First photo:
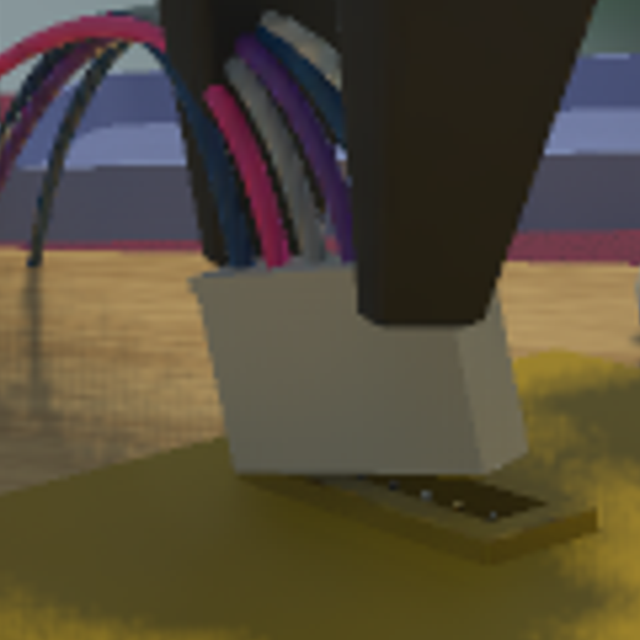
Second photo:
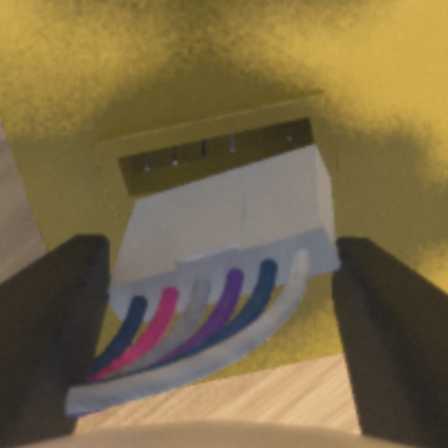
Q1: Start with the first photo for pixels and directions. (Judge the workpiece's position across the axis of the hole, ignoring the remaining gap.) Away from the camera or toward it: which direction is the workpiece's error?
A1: Toward the camera.

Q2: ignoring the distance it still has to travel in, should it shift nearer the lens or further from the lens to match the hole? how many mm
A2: further from the lens, 4.7 mm

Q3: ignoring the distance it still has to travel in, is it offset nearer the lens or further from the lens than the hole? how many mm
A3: nearer the lens, 4.7 mm

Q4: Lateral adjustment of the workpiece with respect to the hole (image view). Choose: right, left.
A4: Right

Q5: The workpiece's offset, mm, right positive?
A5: -3.6 mm

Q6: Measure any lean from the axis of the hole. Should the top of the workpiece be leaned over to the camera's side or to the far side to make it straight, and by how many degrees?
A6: To the camera's side, 3 degrees.

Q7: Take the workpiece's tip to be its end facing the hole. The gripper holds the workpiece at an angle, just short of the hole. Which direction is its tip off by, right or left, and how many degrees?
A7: Right, 8 degrees

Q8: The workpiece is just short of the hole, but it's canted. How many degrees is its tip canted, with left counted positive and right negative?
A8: -8°

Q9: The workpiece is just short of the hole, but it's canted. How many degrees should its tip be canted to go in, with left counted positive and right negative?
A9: +8°
